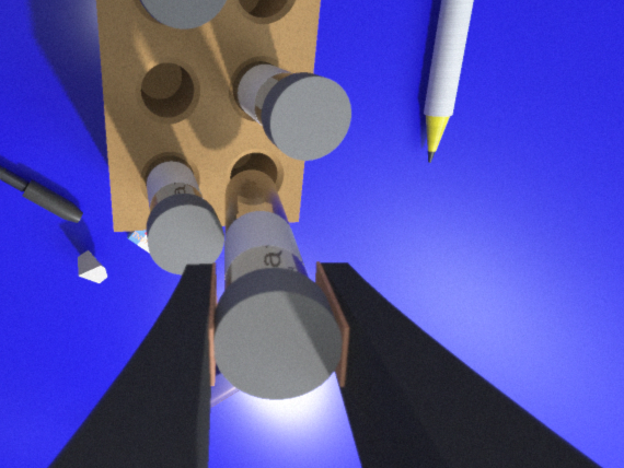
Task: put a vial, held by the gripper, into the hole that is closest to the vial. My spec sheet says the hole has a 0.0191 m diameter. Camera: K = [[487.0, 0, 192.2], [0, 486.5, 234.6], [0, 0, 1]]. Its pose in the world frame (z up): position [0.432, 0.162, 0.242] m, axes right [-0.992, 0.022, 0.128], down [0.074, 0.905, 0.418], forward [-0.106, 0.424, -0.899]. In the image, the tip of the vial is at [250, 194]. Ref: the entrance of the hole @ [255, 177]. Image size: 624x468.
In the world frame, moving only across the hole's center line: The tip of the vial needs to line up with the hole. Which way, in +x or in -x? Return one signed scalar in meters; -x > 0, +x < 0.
+0.0060
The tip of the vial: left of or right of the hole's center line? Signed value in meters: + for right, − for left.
-0.0059
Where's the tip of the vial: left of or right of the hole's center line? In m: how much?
0.0059 m left
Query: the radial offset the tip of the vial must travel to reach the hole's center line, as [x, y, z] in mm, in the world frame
[-6.0, -0.1, 0.0]
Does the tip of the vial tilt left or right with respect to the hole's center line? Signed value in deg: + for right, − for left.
+11
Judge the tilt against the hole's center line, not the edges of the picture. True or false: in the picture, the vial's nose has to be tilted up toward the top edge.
True
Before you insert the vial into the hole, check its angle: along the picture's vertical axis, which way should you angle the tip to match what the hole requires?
Up
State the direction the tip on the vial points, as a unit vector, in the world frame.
[-0.19, 0.08, -0.98]
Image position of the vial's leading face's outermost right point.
[274, 194]
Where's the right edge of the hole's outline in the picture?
[278, 176]
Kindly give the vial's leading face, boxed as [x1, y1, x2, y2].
[227, 171, 274, 216]
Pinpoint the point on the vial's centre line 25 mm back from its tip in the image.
[254, 216]
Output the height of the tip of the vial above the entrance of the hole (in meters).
0.0177
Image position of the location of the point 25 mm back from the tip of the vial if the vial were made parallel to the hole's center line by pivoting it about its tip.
[269, 222]
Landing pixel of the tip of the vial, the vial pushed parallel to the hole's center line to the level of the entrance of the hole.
[240, 178]
